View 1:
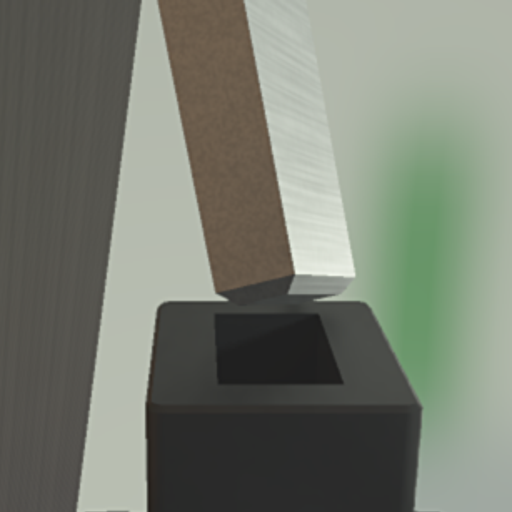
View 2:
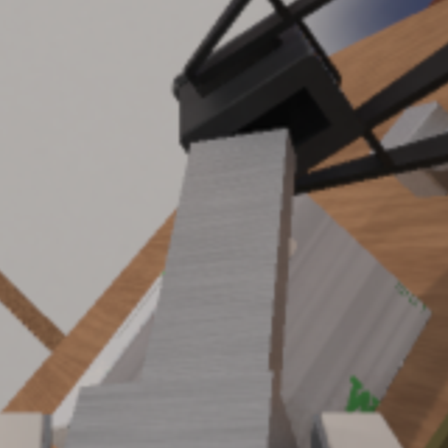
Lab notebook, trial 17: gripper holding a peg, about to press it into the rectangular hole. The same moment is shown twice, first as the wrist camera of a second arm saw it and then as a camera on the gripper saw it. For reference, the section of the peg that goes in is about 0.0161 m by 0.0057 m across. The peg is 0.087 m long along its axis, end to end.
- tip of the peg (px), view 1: (293, 299)
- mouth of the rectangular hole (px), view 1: (273, 345)
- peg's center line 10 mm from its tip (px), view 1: (266, 157)
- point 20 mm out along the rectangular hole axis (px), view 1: (281, 28)
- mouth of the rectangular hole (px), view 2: (272, 135)
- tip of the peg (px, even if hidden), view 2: (243, 146)
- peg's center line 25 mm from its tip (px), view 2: (229, 245)
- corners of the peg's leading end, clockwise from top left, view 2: (199, 143), (282, 131), (287, 149), (205, 161)
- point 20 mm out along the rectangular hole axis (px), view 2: (282, 171)
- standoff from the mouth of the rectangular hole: 2 mm
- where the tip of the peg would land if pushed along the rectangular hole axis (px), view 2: (242, 143)
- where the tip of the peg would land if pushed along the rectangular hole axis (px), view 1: (292, 328)
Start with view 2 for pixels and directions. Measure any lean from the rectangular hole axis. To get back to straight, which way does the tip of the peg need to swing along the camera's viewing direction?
Away from the camera
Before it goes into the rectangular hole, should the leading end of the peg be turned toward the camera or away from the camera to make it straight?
away
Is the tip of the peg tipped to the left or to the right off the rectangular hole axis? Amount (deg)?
12° right
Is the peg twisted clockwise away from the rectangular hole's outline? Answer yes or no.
Yes
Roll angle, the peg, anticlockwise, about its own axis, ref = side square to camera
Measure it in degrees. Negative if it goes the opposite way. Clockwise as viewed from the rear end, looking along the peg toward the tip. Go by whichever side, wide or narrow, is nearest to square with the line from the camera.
+21
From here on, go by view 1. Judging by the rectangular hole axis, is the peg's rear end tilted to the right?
no
